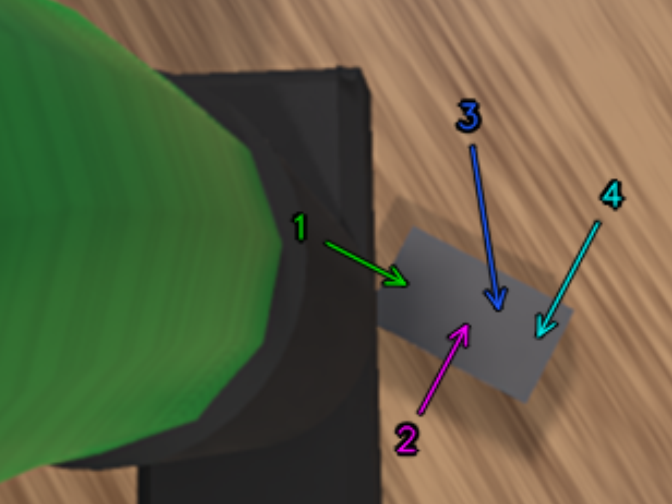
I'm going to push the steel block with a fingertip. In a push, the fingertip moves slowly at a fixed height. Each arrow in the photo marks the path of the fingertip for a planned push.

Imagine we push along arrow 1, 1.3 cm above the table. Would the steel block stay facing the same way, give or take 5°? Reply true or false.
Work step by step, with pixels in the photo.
The push goes from [326, 242] to [404, 283].
In the photo, it goes mostly right.
The center of mass is at [470, 317].
The push's line passes through the center of mass.
Pushing right, through the center of mass, slides it with almost no turn.
Answer: true
